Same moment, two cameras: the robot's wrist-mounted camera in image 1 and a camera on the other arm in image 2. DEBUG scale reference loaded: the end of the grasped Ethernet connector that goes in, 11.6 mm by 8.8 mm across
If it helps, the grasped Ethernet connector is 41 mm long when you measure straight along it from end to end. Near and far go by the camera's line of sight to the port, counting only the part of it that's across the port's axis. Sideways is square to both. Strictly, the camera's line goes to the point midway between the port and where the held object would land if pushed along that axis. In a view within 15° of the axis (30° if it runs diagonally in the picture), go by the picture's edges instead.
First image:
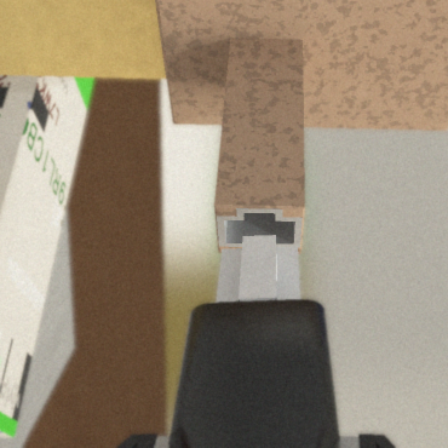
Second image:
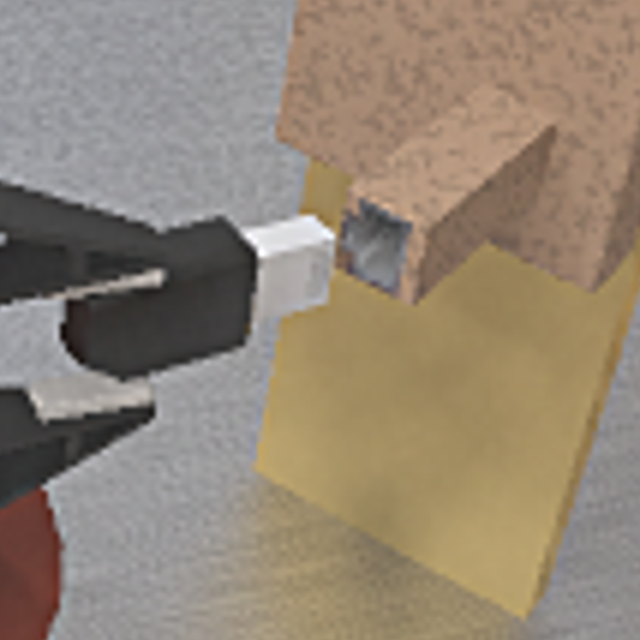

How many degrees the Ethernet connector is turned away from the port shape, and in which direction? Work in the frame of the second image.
3° counterclockwise
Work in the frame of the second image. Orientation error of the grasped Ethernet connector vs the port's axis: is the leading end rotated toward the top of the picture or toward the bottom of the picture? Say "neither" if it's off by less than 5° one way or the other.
Down
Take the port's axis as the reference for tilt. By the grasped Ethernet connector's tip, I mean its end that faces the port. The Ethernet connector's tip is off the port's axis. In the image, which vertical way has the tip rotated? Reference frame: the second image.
Down
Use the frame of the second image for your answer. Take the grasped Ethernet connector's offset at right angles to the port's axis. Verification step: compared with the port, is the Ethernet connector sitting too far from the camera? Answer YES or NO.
YES
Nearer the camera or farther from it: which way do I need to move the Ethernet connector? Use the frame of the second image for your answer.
Nearer the camera.
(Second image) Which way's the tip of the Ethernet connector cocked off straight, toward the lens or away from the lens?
Toward
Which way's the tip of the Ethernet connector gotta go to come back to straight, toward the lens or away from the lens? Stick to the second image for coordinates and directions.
Away
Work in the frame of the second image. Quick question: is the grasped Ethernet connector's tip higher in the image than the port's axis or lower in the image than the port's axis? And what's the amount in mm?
Higher, 4.3 mm
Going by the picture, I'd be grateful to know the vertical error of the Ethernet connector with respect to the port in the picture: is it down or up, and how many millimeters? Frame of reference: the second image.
Up, 4.3 mm
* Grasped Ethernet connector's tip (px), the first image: [260, 264]
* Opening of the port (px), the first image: [259, 232]
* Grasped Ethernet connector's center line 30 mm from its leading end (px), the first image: [256, 424]
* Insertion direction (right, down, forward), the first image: [-0.01, -0.73, 0.69]
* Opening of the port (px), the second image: [379, 248]
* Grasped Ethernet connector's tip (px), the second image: [320, 258]
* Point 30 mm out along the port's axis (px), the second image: [265, 341]
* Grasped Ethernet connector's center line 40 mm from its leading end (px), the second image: [79, 323]
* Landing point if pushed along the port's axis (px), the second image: [353, 232]
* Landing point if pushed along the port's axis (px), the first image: [262, 216]
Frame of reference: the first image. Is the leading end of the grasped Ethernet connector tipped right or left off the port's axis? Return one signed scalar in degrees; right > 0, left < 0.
0
